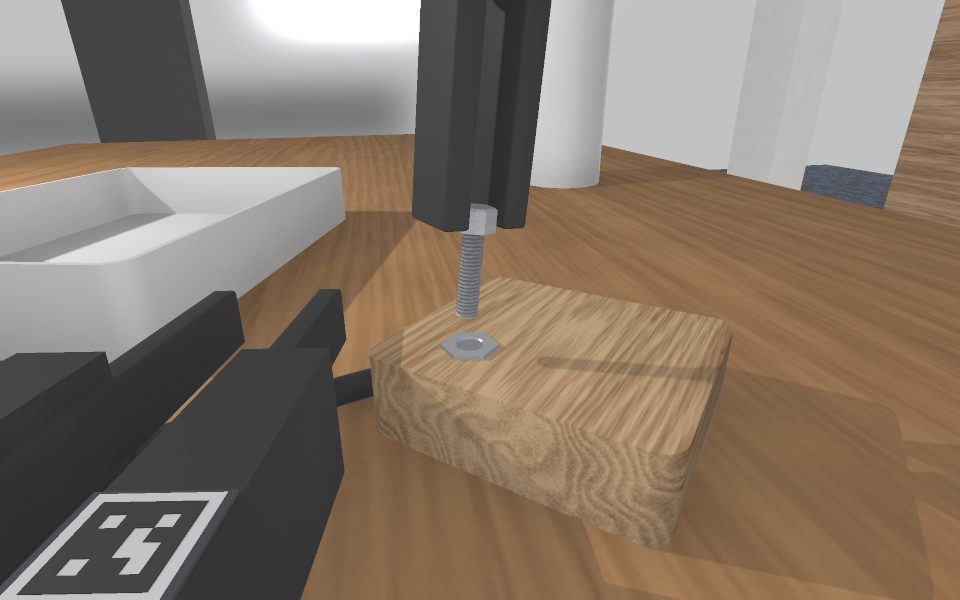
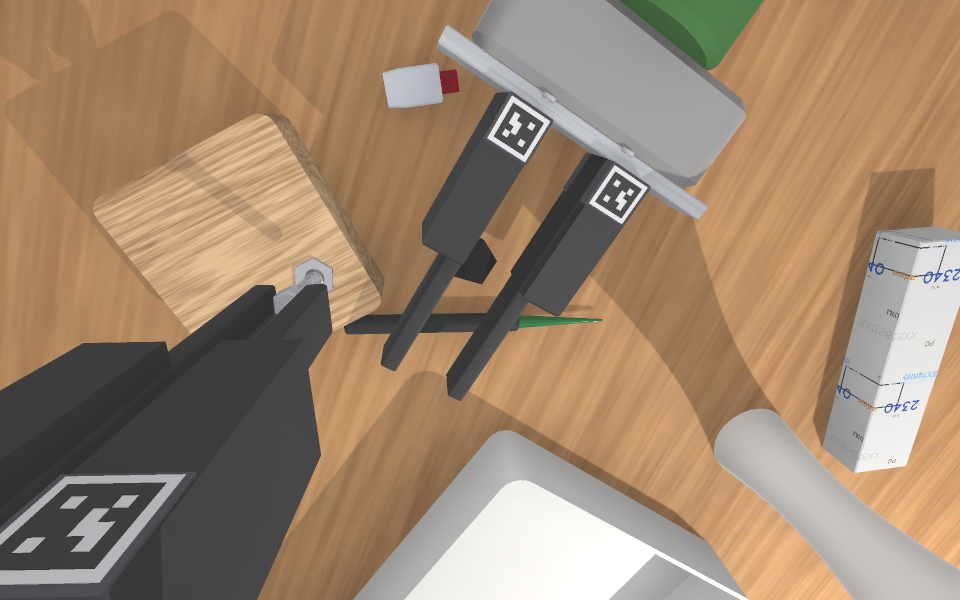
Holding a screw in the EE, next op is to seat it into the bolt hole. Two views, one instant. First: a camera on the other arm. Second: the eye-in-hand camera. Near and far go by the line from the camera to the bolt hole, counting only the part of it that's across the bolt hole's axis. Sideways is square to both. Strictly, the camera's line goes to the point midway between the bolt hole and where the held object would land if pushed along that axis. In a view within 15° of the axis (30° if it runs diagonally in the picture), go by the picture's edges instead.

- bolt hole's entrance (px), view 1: (469, 343)
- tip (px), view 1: (466, 314)
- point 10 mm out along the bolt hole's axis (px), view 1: (469, 310)
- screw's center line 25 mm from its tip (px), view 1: (474, 219)
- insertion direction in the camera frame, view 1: [0.01, 0.92, 0.39]
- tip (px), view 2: (315, 279)
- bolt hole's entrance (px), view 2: (314, 278)
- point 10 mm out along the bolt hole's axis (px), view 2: (308, 286)
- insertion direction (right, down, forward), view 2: [-0.12, -0.35, 0.93]
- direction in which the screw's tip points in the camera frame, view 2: [-0.01, -0.34, 0.94]
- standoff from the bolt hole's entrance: 10.3 mm
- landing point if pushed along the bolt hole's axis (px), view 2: (320, 270)
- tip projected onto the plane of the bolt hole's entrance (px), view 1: (467, 350)
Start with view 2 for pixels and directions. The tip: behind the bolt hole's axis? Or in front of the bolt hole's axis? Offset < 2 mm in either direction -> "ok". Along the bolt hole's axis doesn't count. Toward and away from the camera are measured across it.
in front
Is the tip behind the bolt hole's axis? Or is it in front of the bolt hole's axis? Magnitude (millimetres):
in front, 3.9 mm
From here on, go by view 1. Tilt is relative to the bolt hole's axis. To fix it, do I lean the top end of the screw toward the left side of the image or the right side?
Left side
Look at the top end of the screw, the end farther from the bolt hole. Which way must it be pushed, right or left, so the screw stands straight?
Left
